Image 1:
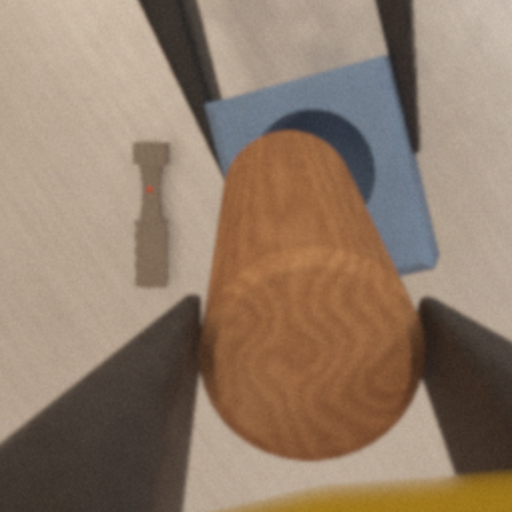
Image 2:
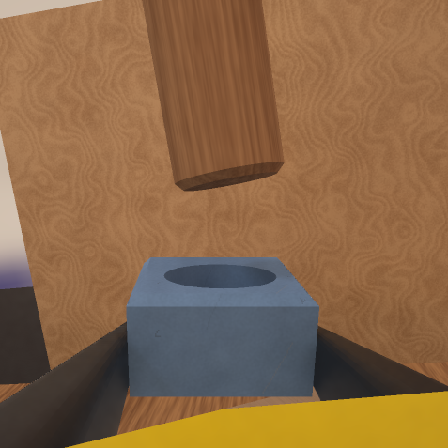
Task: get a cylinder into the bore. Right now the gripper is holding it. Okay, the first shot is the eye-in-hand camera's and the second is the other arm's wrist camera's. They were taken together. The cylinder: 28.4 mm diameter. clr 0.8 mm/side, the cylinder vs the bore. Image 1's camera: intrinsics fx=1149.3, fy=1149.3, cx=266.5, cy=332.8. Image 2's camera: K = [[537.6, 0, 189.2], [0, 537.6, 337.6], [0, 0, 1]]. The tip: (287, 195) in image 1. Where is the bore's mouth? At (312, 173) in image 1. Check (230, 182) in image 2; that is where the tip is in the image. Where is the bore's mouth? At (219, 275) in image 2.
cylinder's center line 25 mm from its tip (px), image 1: (291, 217)
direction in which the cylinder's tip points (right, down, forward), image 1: [-0.01, -0.30, 0.96]
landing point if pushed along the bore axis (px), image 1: (305, 185)
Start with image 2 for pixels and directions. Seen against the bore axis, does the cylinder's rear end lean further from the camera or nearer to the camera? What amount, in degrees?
7° further
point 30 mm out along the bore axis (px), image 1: (290, 184)
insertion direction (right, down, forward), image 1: [0.19, -0.21, 0.96]
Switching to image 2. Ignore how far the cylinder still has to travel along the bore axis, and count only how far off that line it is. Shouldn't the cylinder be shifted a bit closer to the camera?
Yes
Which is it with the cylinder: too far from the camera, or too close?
Too far from the camera, 2.5 mm.
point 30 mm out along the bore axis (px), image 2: (222, 157)
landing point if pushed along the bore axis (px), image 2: (227, 273)
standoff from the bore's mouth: 24.0 mm
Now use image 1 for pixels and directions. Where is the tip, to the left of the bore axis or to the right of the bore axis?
left
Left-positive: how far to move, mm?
-1.6 mm
